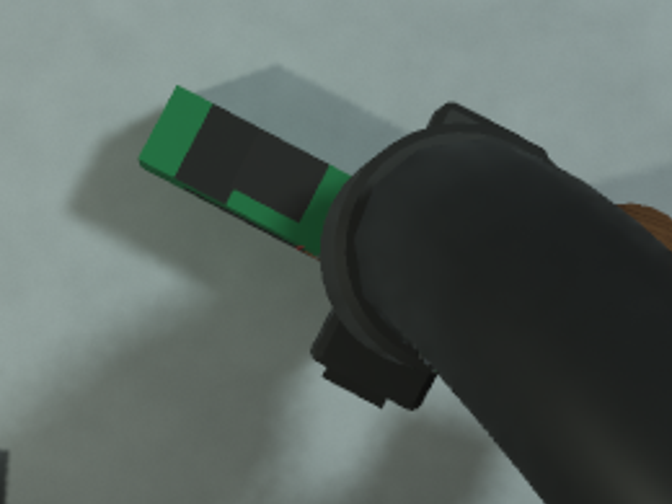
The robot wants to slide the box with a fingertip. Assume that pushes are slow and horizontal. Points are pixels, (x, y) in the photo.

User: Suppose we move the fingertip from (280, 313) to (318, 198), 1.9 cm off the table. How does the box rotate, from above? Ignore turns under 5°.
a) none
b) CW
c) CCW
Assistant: c
